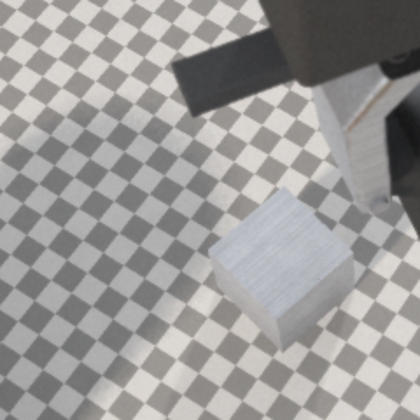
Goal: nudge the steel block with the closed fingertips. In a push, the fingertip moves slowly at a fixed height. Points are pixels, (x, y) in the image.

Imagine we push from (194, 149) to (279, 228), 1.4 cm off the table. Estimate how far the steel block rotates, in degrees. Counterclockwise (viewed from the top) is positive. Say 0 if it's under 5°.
-21
